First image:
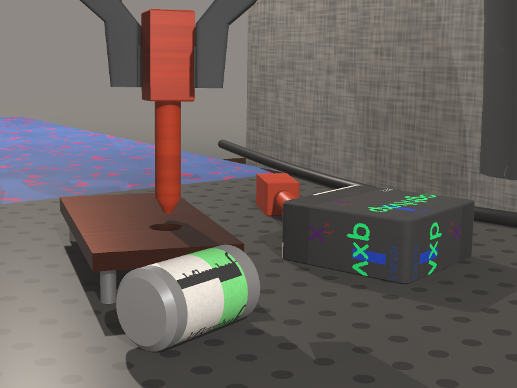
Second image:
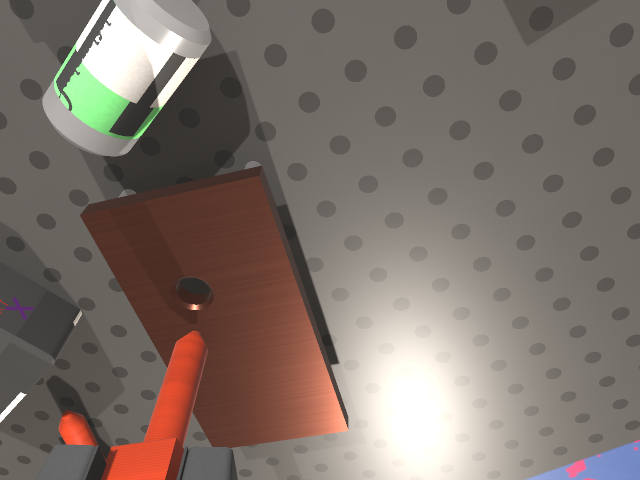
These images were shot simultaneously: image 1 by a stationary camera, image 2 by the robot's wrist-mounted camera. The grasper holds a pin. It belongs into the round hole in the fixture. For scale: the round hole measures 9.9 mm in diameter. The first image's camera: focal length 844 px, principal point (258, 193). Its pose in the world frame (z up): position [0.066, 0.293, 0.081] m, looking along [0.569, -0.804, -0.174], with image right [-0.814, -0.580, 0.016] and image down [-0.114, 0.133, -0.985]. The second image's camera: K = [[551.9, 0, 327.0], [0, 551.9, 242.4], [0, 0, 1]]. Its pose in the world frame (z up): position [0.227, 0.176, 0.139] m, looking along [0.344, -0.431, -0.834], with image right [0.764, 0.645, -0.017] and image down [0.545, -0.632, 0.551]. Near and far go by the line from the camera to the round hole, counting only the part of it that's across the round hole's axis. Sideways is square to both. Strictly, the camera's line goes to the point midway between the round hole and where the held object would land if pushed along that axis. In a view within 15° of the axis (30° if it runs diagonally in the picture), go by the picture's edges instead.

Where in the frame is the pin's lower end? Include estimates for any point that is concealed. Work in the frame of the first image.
(168, 212)
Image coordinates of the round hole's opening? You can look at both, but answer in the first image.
(166, 227)
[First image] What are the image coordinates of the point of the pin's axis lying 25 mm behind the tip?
(167, 144)
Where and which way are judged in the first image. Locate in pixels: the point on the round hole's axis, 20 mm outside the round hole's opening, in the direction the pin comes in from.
(166, 170)
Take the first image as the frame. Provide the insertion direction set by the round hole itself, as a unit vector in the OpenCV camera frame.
[-0.02, 0.98, 0.17]
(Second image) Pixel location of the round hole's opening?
(192, 293)
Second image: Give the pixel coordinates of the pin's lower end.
(195, 334)
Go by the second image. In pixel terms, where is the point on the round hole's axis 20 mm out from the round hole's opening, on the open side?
(175, 343)
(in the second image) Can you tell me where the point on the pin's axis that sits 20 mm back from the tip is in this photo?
(179, 389)
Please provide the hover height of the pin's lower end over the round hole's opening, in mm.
2.5
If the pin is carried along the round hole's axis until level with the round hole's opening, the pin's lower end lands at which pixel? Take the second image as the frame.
(197, 328)
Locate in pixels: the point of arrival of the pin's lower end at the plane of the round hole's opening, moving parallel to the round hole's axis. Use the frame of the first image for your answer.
(168, 219)
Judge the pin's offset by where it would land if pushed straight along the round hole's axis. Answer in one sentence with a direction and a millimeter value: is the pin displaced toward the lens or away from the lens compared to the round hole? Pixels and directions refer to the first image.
It is displaced 13.1 mm away from the lens.
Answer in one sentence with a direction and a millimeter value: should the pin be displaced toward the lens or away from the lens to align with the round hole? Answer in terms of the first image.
It should be displaced 13.1 mm toward the lens.
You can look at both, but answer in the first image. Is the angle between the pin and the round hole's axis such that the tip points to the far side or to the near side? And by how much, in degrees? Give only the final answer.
3° to the near side
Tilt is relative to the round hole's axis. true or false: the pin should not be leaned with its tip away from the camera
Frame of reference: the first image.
false
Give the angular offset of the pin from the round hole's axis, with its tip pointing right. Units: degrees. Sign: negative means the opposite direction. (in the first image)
0
